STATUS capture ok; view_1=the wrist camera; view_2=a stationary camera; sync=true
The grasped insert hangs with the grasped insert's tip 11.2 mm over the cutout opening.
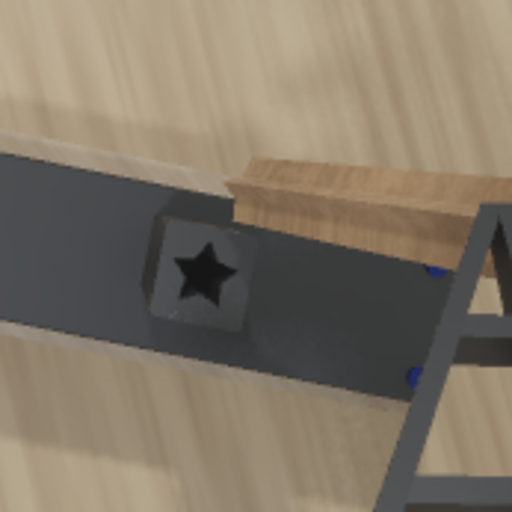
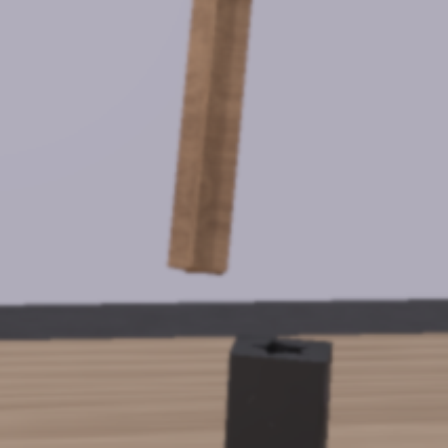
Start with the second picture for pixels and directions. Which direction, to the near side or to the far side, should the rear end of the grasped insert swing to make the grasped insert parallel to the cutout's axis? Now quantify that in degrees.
18.6 degrees to the near side

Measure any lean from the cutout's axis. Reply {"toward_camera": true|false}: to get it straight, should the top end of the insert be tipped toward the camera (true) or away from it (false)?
{"toward_camera": true}

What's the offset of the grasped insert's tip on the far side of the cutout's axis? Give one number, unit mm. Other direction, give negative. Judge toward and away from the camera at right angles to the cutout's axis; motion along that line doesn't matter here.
+5.0

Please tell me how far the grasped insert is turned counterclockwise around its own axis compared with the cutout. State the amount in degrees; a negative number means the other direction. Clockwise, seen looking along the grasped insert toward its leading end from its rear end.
+11.0

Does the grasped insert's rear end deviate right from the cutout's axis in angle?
Yes

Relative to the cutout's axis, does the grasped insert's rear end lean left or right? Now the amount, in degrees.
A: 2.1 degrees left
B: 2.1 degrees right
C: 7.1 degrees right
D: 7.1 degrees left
B

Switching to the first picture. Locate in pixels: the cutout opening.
(204, 275)

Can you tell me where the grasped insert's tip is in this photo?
(251, 192)

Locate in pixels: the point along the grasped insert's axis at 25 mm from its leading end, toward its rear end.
(336, 205)

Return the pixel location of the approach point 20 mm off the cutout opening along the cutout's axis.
(217, 286)

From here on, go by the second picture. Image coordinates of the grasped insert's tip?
(199, 270)

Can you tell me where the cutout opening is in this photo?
(281, 347)

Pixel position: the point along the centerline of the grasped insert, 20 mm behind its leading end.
(210, 154)

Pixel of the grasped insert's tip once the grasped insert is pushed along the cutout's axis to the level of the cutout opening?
(195, 335)

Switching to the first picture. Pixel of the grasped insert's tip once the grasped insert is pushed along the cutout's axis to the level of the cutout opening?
(242, 192)
